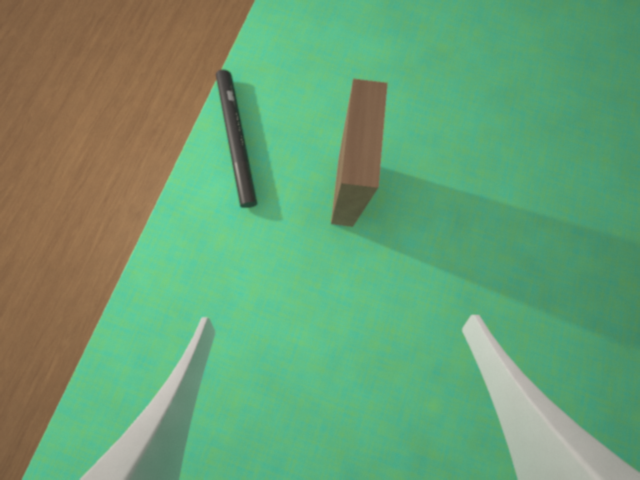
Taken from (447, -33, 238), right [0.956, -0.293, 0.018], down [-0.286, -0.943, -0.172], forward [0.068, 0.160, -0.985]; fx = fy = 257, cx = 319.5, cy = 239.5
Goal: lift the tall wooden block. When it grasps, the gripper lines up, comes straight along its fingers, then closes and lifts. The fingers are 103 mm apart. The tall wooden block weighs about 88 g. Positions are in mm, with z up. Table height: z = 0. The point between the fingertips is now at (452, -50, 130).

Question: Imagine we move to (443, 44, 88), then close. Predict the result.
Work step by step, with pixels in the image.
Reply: Open fingertips: (189, 166) and (356, 166)
Their height above the table: 88 mm
Way in: a finger hits the tall wooden block at (363, 185).
Answer: A finger hits the tall wooden block on the way in.
